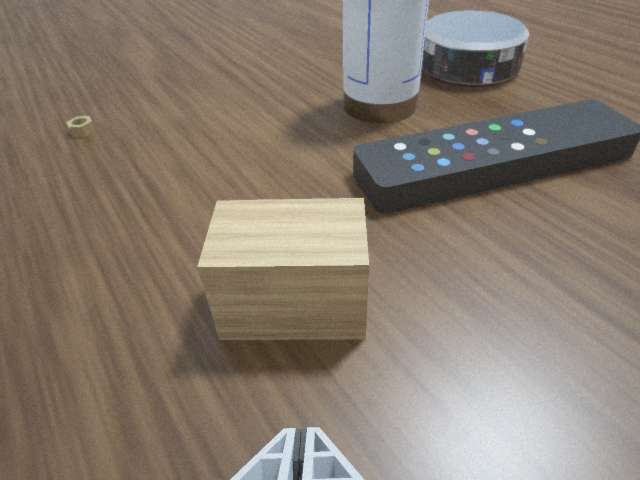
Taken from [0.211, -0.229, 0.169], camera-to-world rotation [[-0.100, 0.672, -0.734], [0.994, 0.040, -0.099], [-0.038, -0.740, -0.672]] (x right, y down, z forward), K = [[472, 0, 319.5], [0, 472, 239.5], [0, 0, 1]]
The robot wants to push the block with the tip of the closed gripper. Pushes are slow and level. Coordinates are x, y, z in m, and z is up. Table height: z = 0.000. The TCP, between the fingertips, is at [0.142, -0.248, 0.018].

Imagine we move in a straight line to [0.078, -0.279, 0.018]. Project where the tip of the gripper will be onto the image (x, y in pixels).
[248, 286]

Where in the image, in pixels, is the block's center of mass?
[291, 269]

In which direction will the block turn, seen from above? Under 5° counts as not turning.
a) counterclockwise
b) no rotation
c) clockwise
c

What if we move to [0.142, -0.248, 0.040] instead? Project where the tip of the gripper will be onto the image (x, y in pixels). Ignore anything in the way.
[297, 404]
